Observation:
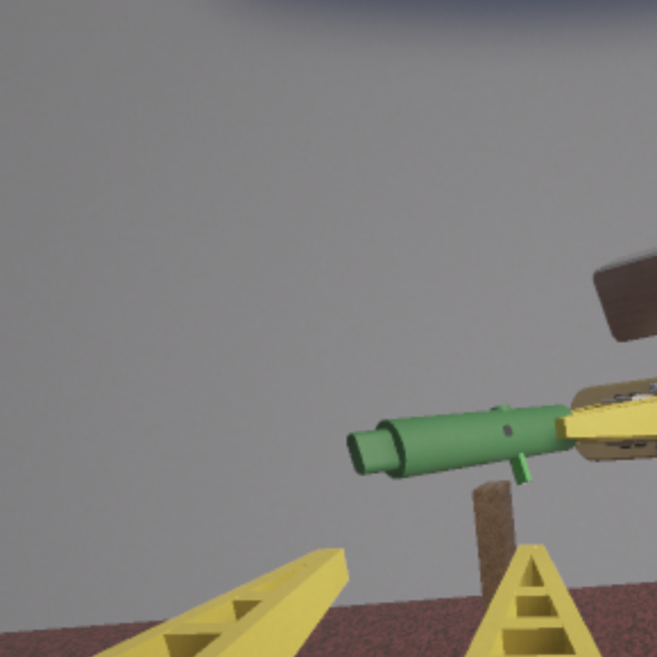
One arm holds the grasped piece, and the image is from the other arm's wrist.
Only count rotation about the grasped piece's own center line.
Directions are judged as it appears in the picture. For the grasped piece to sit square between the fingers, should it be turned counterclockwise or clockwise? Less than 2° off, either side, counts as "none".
Clockwise
